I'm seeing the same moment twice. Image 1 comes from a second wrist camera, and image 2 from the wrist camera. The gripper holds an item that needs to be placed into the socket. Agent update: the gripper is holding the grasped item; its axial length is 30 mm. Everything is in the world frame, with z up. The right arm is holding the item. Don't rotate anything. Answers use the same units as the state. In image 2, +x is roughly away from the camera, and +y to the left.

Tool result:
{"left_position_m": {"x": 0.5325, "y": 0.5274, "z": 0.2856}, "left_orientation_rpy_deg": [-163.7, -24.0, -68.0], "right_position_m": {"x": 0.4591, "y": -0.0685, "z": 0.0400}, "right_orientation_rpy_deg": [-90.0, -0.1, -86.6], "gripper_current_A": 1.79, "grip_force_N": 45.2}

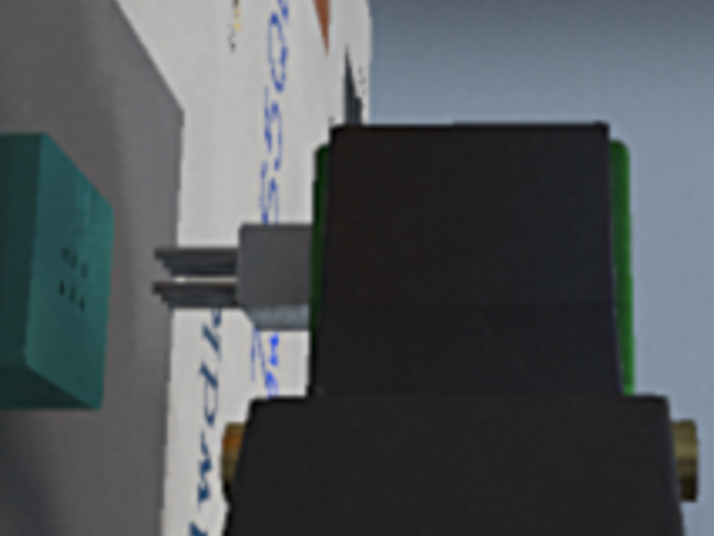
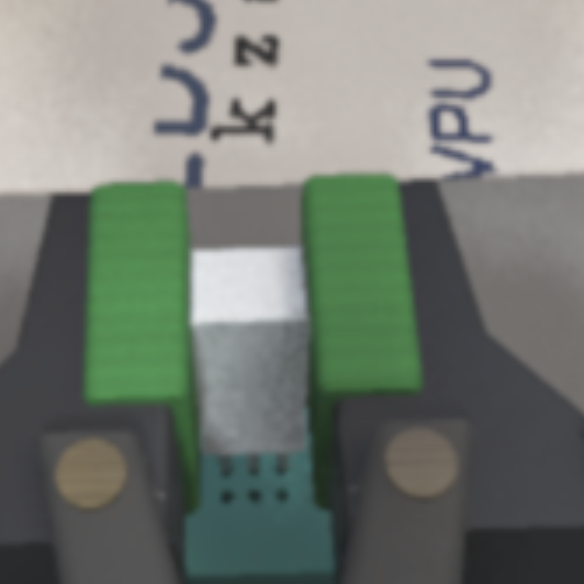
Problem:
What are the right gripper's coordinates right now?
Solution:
{"x": 0.4591, "y": -0.0685, "z": 0.0400}

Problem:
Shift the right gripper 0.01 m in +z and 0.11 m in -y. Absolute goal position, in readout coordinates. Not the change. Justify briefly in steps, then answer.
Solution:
Now at {"x": 0.4591, "y": -0.0685, "z": 0.0400}
Move by {"x": 0.0000, "y": -0.1100, "z": 0.0100}
x: 0.4591 + 0.0000 = 0.4591
y: -0.0685 - 0.1100 = -0.1785
z: 0.0400 + 0.0100 = 0.0500
So: {"x": 0.4591, "y": -0.1785, "z": 0.0500}
